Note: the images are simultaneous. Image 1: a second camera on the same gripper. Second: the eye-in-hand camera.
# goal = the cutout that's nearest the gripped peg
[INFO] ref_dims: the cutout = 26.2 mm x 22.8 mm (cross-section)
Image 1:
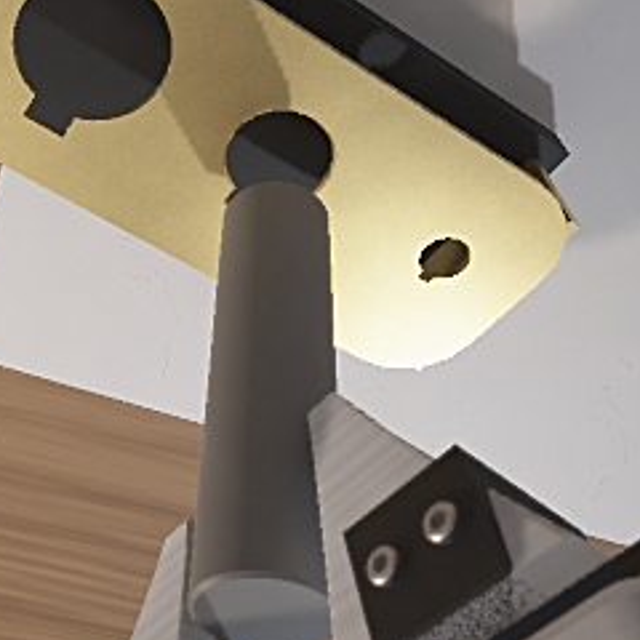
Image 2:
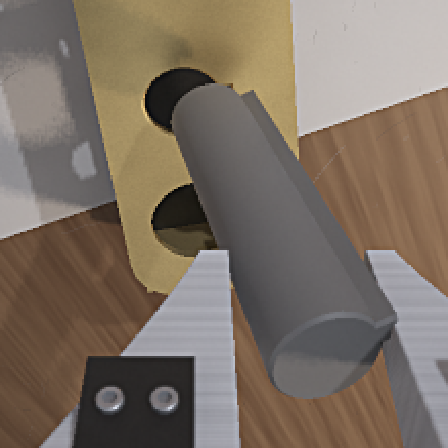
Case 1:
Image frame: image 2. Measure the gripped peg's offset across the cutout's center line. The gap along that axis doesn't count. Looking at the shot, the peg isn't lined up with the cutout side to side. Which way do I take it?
Left
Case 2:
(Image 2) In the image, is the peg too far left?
No
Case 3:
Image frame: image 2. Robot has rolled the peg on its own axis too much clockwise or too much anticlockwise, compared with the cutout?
anticlockwise
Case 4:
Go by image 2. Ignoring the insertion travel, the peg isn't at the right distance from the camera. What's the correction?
Move it farther from the camera.
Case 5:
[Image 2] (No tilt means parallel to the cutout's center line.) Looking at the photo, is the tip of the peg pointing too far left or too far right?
It's pointing too far left.
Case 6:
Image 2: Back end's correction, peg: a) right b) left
b
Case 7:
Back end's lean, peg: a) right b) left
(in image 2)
a
